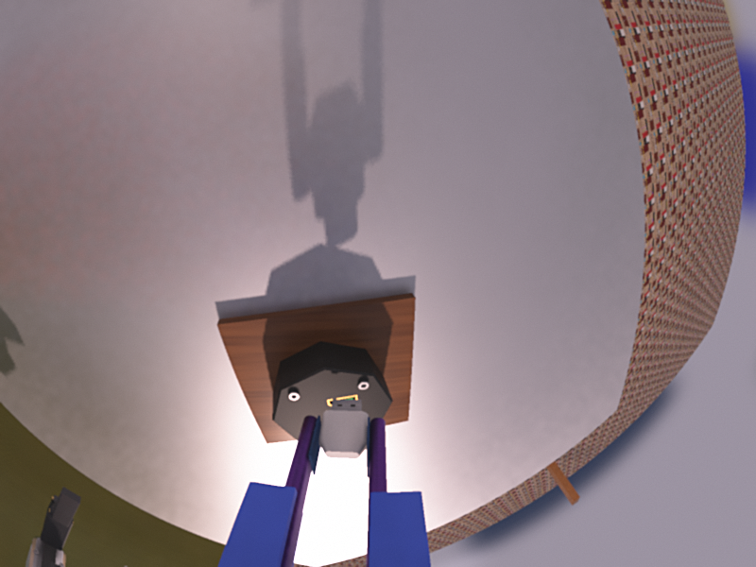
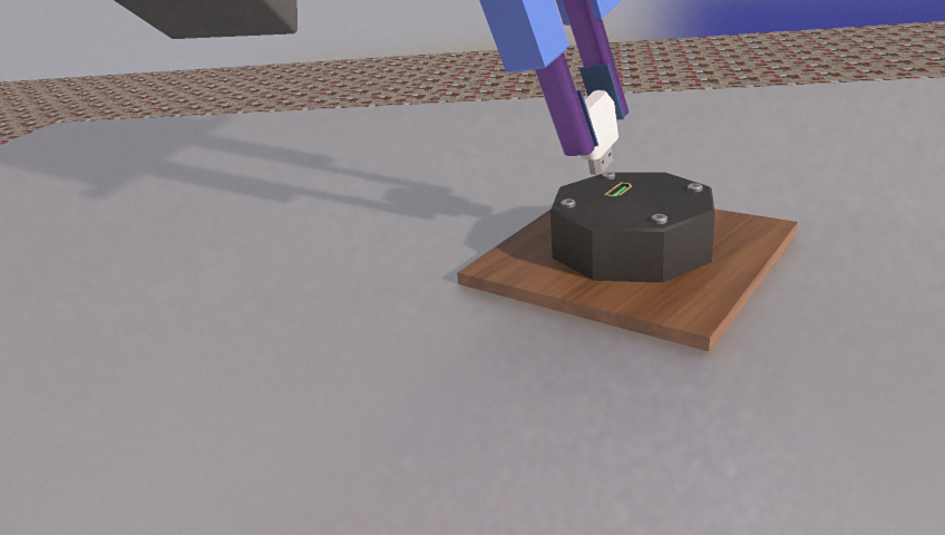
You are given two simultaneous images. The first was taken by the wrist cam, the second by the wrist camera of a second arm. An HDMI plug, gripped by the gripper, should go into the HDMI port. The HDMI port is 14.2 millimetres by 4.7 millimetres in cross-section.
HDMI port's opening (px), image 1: [342, 401]
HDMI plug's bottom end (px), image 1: [347, 401]
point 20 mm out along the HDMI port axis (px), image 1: [349, 430]
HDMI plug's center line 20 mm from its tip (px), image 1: [344, 434]
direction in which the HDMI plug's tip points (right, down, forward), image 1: [0.00, -0.45, 0.90]
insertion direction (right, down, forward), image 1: [-0.24, -0.43, 0.87]
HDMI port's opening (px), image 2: [619, 189]
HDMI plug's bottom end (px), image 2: [602, 166]
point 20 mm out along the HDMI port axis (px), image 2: [619, 143]
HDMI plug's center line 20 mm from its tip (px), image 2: [596, 124]
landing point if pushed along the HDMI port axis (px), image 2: [603, 185]
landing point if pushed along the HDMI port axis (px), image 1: [344, 389]
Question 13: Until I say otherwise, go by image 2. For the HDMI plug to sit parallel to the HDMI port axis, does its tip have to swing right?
no
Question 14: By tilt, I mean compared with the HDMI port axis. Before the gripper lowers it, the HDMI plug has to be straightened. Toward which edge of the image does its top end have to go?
Right
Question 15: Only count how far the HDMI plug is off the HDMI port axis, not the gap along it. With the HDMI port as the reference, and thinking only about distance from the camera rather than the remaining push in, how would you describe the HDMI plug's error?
Further from the camera than the target
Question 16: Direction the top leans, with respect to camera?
Toward the camera.
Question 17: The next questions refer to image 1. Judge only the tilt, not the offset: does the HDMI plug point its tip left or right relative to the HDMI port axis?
right
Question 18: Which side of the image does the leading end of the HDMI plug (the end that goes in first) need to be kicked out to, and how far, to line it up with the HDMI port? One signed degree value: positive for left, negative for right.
14°
